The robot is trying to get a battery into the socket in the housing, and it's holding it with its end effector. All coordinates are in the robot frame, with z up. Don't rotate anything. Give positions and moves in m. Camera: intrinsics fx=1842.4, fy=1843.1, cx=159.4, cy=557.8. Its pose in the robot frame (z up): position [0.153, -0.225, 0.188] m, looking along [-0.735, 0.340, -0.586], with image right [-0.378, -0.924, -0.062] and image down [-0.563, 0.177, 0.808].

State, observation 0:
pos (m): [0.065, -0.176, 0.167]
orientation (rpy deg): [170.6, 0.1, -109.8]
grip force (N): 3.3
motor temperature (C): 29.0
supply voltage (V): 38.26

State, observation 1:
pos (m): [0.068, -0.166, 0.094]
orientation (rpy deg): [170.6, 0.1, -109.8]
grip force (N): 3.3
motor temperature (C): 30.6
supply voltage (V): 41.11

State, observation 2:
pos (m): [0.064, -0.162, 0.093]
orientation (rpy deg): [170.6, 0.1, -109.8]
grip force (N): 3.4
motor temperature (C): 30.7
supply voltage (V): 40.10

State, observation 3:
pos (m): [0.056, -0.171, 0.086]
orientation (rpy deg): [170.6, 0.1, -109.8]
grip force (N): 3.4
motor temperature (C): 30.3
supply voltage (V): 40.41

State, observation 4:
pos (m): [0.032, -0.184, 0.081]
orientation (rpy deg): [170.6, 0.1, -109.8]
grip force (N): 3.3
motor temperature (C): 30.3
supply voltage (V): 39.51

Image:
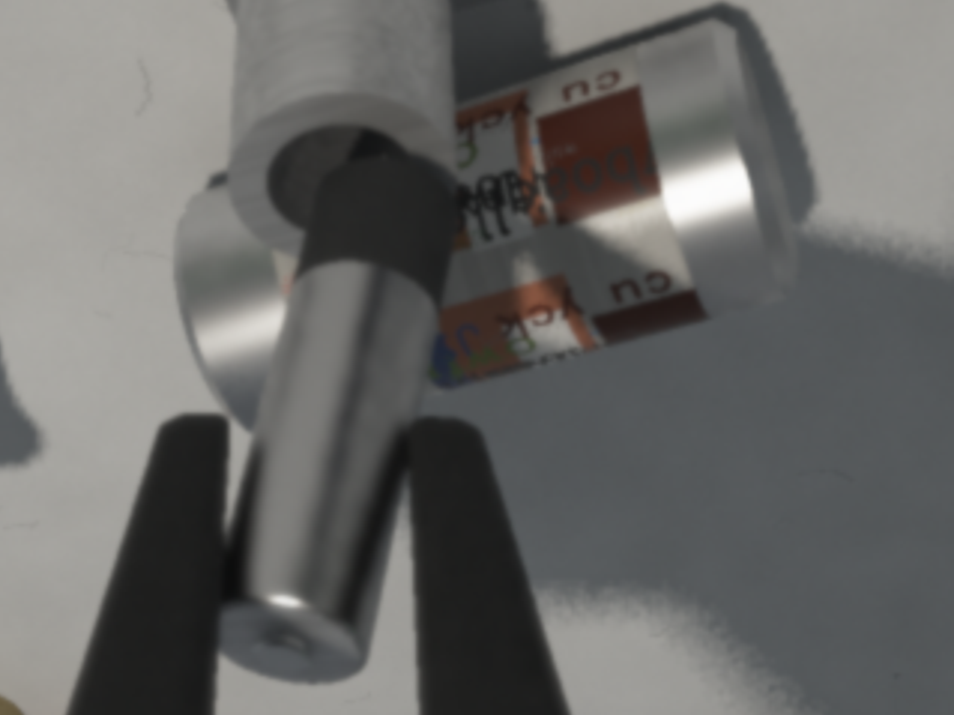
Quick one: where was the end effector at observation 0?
[0.065, -0.176, 0.167]
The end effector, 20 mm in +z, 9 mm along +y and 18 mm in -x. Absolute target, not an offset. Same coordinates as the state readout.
[0.014, -0.175, 0.101]
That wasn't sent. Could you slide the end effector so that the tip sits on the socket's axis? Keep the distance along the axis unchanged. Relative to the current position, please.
[0.003, 0.004, 0.000]
